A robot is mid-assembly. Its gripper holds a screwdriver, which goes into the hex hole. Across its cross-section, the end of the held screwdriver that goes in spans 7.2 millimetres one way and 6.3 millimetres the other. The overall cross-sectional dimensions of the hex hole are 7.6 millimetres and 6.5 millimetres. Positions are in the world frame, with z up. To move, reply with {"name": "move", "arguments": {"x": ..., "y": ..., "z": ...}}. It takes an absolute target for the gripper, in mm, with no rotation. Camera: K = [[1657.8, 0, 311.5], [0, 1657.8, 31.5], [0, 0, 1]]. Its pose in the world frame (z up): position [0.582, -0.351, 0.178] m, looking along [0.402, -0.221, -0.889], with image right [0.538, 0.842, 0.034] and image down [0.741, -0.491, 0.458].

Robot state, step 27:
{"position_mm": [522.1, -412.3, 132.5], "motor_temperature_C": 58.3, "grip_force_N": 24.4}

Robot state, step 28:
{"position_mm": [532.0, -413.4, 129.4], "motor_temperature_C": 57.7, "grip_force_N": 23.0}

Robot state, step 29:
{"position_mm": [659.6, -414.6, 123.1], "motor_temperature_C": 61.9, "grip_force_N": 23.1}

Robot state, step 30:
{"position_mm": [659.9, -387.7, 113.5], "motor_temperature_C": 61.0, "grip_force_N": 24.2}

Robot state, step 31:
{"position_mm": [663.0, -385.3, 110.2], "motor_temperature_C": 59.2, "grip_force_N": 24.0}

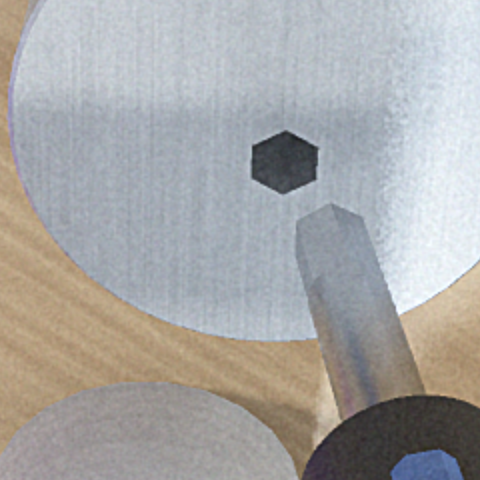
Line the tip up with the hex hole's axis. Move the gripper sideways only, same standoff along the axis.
{"name": "move", "arguments": {"x": 660.0, "y": -387.9, "z": 110.2}}

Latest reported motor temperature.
59.2 C

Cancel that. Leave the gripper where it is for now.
{"name": "move", "arguments": {"x": 663.0, "y": -385.3, "z": 110.2}}
